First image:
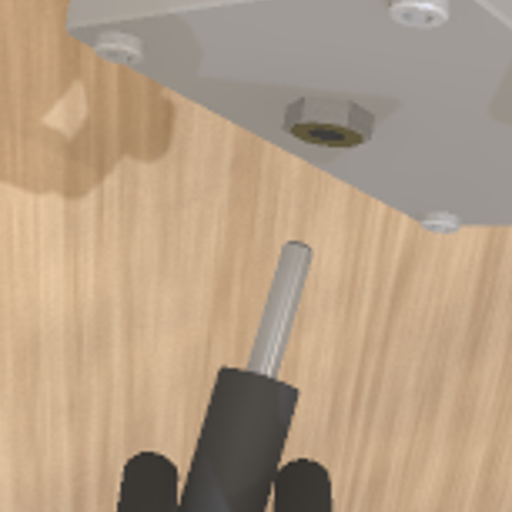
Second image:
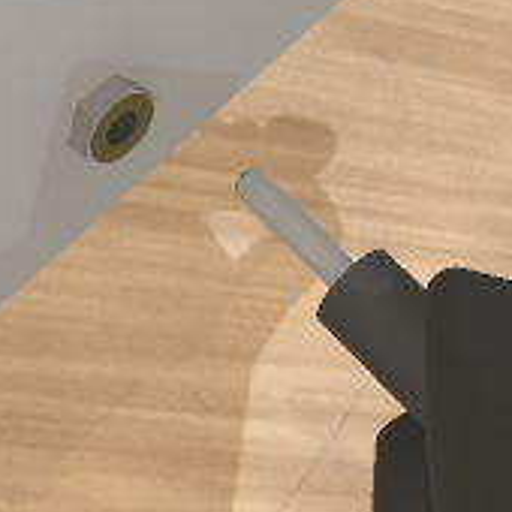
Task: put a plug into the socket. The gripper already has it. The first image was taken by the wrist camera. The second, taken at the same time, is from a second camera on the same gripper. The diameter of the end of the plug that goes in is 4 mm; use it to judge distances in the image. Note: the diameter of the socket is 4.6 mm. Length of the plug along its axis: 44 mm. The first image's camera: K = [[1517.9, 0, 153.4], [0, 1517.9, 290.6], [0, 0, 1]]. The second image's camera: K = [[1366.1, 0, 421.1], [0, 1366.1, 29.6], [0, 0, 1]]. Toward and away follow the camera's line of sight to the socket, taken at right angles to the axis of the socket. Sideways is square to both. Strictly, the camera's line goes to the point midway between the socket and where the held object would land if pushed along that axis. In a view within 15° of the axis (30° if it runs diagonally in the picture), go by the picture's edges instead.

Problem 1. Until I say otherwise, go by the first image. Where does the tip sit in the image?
(299, 244)

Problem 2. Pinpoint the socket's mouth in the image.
(326, 135)

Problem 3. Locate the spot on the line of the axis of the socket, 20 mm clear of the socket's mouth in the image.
(302, 295)

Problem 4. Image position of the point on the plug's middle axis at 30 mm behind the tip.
(232, 473)

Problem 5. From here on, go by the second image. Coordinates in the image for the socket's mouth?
(122, 128)

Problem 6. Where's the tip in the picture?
(244, 178)

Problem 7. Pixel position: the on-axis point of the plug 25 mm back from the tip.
(396, 329)

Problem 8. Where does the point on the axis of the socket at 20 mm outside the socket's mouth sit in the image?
(249, 226)

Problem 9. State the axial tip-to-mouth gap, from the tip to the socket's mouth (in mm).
12.0 mm

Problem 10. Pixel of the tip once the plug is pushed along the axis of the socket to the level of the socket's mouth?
(172, 123)

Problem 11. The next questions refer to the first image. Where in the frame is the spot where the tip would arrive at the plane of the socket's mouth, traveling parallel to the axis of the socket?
(313, 153)

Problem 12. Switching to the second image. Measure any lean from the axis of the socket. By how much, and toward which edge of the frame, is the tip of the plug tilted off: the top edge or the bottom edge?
7° toward the top edge

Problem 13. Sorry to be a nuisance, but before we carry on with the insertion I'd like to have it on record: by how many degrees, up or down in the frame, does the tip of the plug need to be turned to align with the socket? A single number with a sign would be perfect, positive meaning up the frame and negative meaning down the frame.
-7°

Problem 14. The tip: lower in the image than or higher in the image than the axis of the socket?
higher

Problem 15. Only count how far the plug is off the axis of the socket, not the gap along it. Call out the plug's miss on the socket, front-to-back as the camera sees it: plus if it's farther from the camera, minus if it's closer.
+8.0 mm

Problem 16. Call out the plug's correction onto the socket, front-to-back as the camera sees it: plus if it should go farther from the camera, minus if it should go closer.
-8.0 mm

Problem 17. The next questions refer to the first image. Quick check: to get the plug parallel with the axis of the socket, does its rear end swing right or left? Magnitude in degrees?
right, 8 degrees

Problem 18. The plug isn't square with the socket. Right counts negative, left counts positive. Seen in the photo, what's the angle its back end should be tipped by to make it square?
-8°
